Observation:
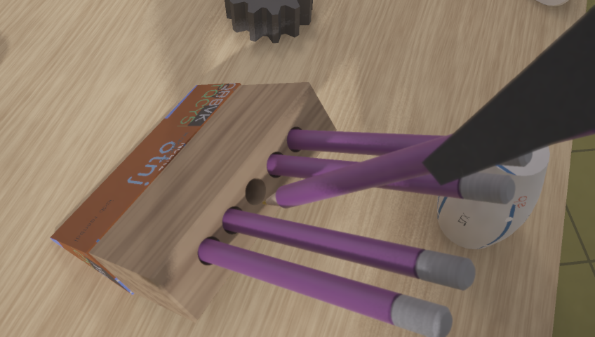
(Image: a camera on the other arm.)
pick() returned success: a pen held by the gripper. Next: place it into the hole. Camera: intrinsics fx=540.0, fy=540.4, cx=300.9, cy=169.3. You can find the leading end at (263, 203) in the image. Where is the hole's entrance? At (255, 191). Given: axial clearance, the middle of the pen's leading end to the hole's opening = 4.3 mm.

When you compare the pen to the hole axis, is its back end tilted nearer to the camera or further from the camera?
Nearer
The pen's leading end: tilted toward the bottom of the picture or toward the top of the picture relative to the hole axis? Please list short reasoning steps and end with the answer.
Leading end at (263, 203)
50 mm back along its center line: (362, 176)
If it were straight, that would be at (388, 226)
The difference has a component of 44.4 px toward the top of the picture
At about 3.86 px/mm, that's 44.4 / 3.86 = 11.5 mm
Its back end leans asin(11.5 / 50) = 13° that way, so its leading end points toward the bottom of the picture
Answer: Down
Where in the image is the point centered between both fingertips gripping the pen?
(450, 155)
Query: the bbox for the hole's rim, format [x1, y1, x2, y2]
[245, 178, 266, 205]
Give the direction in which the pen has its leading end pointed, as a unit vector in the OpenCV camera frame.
[-0.56, 0.19, 0.81]
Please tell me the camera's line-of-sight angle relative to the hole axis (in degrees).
41°
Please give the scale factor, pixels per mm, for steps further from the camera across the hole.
2.3
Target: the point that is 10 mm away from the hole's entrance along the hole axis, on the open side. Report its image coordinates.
(276, 195)
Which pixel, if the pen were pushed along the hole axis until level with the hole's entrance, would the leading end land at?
(254, 201)
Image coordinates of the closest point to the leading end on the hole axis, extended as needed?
(264, 193)
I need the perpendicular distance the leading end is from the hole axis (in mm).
3.3 mm
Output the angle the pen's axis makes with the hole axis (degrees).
19°
